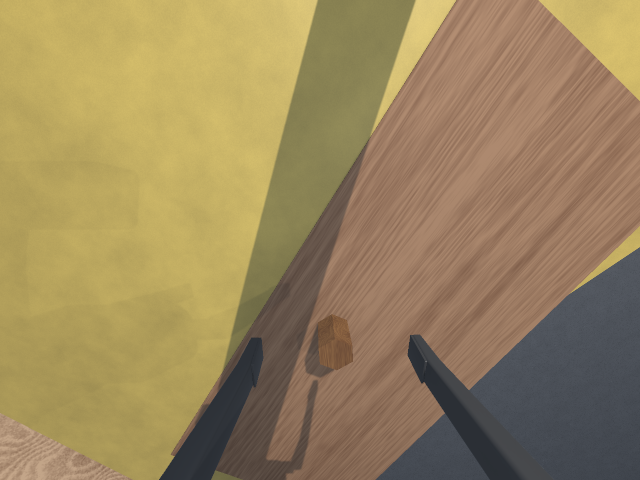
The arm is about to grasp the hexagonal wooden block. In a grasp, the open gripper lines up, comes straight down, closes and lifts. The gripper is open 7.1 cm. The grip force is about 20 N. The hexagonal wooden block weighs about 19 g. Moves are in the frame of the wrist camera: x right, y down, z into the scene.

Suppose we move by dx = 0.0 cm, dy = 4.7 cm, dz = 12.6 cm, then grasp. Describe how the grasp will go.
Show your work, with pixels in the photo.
Open fingertips: [292, 338] and [362, 336]
Their height above the table: 1.6 cm
Way in: clear.
The fingers overlap it by 2.2 cm from their tips.
Width at the pads: 3.1 cm
Once gripped, the pads press on it head-on.
Weight: about 19 g
Center of mass: [334, 340], 0.2 cm horizontally from the middle of where it's gripped
The pads can hold that.
Answer: It's held firmly, and lifts cleanly.
